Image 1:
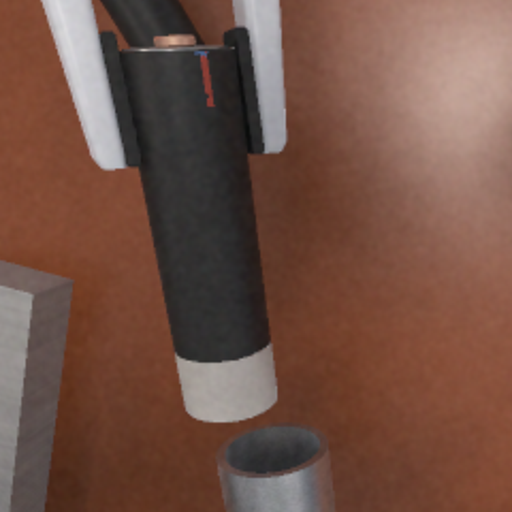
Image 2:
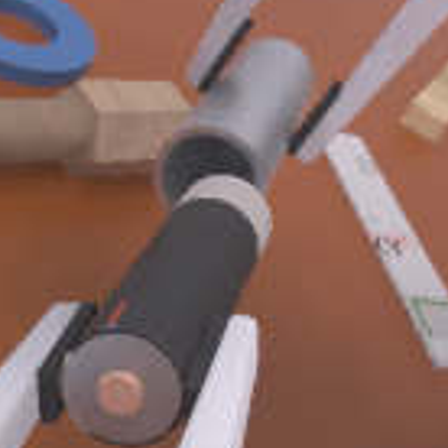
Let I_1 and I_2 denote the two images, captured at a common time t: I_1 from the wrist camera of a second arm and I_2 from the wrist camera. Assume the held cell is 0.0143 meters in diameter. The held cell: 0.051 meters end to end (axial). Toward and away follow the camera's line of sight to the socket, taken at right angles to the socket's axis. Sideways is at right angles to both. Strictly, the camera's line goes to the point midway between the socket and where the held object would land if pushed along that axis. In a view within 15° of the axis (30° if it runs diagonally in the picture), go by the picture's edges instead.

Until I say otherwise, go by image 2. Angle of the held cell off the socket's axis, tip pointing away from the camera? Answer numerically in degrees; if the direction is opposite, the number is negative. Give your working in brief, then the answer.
If it were straight, the held cell would be seen about 27° from end-on
It's seen about 25° from end-on
Its tail end leans 27 - 25 = 2° toward the camera, so its tip points away from the camera
So: 2

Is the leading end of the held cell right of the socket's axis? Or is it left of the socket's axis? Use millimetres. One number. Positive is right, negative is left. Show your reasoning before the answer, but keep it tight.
Tip at (225, 219), socket at (208, 180)
Gap along the axis ≈ 8.6 mm
Pushed straight in, it lands at (237, 197)
Its miss has a component of 33.6 px right
Scale that way ≈ 6.3 px/mm
Offset = 33.6 / 6.3 = 5.3 mm
So: 5.3
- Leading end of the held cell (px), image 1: (232, 401)
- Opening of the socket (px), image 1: (272, 448)
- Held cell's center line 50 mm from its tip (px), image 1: (175, 47)
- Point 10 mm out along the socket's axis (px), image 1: (264, 392)
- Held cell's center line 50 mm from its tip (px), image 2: (122, 389)
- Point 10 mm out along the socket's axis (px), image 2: (192, 204)
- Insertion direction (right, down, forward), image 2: [0.13, -0.26, 0.96]
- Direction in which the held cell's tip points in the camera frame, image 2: [0.13, -0.22, 0.97]
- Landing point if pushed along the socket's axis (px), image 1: (240, 449)
